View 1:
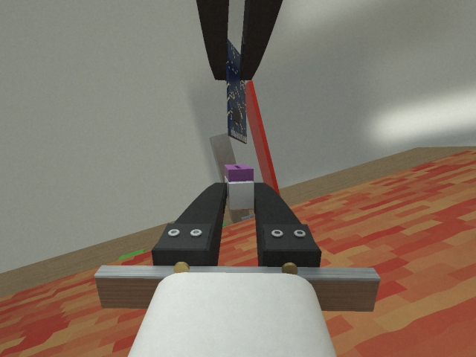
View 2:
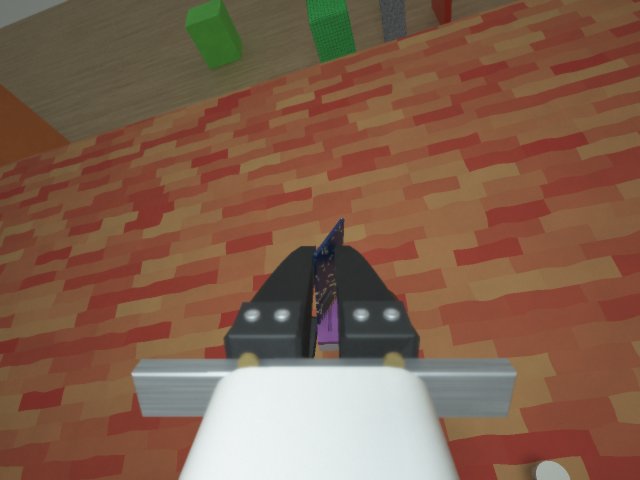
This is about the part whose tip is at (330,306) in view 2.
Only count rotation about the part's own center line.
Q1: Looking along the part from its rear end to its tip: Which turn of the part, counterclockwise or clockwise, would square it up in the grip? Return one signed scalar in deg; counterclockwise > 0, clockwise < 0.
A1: 29
